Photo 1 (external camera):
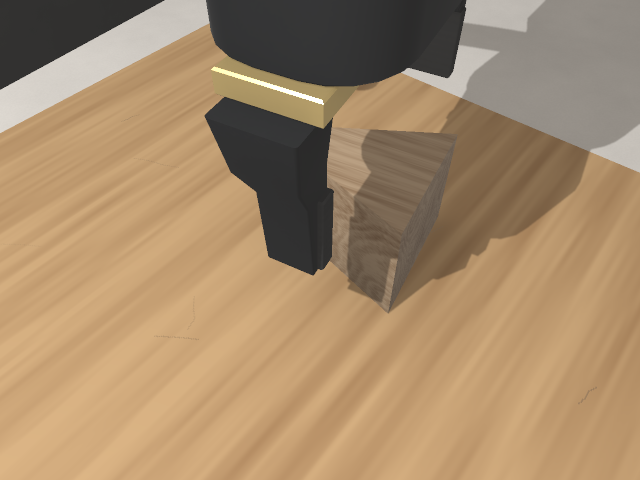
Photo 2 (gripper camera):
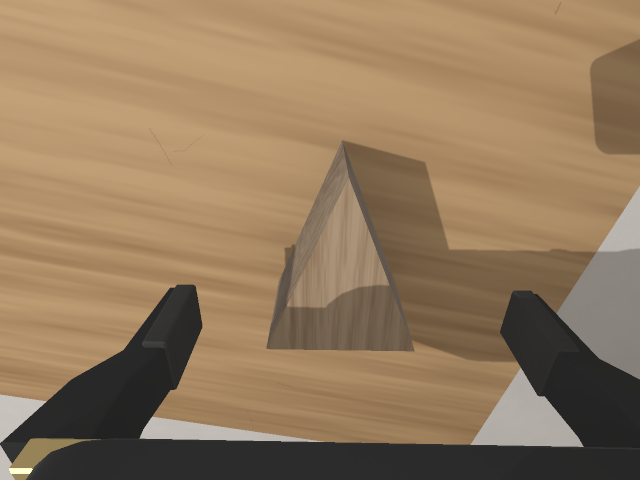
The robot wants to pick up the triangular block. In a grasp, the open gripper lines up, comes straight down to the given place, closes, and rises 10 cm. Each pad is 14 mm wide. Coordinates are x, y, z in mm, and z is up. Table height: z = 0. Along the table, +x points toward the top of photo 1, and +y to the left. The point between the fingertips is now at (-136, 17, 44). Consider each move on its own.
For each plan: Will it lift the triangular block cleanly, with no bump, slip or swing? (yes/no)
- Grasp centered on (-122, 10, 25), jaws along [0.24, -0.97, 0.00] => yes
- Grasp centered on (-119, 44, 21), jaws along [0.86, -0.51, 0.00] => yes
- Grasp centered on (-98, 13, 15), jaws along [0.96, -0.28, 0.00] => no
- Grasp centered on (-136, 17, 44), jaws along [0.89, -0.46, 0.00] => no
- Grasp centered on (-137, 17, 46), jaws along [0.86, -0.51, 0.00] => no
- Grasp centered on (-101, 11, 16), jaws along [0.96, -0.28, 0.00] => no
